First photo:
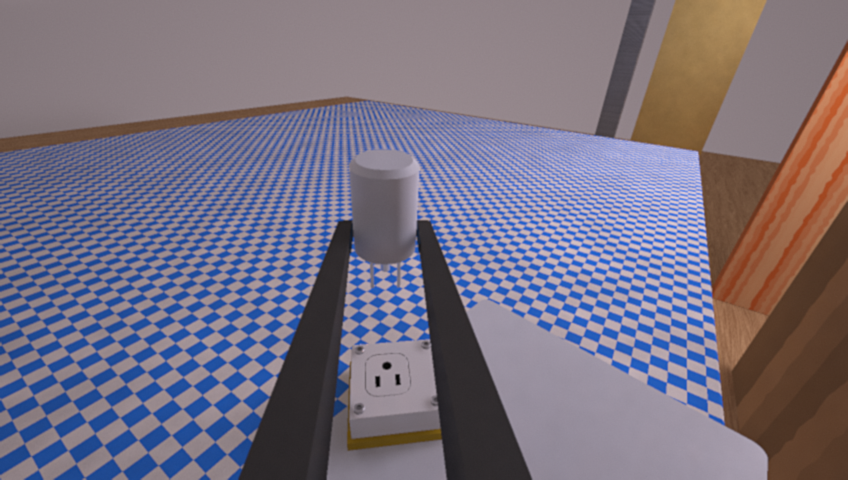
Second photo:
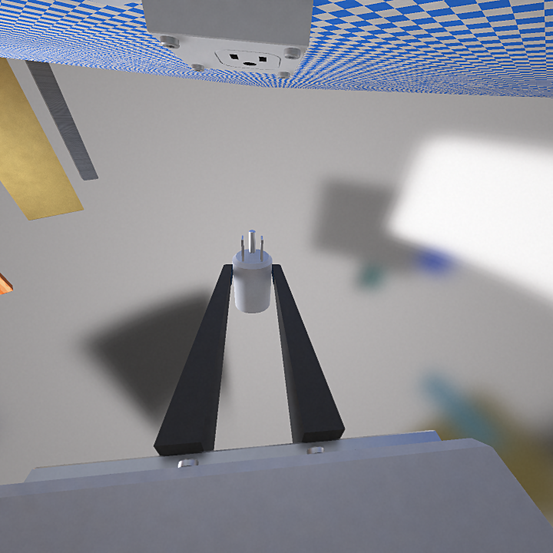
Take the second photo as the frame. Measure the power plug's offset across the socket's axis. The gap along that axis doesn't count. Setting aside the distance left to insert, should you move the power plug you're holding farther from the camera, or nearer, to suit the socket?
Farther
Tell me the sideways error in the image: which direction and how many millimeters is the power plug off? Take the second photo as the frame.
Right, 1 mm
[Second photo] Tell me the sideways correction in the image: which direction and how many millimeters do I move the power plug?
Left, 1 mm
